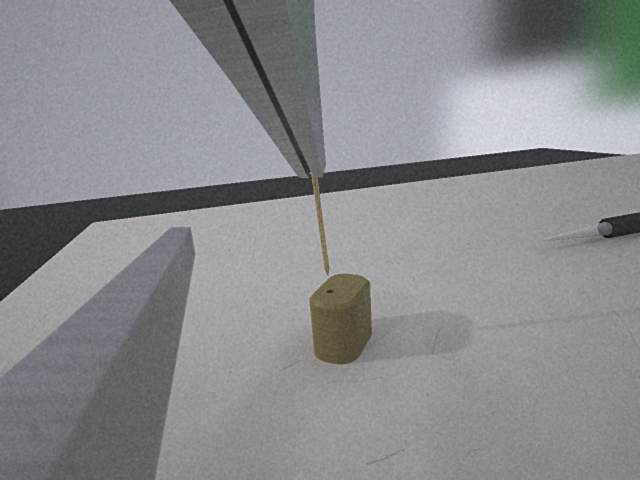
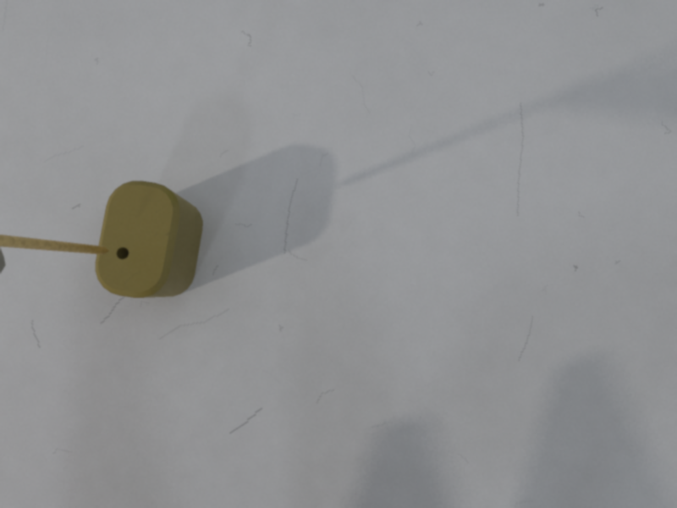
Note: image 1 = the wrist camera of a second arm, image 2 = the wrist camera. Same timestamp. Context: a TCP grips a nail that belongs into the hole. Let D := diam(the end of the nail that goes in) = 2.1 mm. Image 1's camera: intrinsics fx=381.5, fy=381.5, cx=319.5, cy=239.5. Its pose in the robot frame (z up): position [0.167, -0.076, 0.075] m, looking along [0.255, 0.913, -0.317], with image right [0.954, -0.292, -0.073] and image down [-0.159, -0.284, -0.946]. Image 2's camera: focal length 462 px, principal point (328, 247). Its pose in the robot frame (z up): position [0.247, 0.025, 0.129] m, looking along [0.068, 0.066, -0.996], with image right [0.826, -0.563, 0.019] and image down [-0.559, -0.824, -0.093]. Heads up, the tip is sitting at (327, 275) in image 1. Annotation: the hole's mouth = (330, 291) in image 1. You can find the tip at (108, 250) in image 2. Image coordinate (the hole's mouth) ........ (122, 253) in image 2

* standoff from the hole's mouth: 7 mm
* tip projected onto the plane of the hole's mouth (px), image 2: (120, 253)
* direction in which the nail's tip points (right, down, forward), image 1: [0.13, 0.93, 0.34]
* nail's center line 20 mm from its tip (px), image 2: (60, 246)
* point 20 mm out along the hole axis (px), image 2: (85, 246)

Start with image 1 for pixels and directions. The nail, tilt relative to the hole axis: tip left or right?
right

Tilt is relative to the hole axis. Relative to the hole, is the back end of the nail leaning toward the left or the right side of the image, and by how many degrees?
Toward the left side, 3.2 degrees

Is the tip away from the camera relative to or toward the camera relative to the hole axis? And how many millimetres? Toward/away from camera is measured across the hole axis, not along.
0 mm
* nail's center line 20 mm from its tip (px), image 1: (321, 230)

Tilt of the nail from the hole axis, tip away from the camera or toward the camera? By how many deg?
away, 1.2°

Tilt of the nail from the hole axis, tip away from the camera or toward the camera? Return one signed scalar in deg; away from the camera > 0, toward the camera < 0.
+1.2
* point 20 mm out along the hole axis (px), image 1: (327, 246)
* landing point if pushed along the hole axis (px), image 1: (329, 291)

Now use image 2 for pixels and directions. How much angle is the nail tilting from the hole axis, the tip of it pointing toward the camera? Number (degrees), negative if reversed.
+2.2

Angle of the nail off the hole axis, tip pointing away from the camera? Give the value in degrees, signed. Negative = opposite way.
-2.2
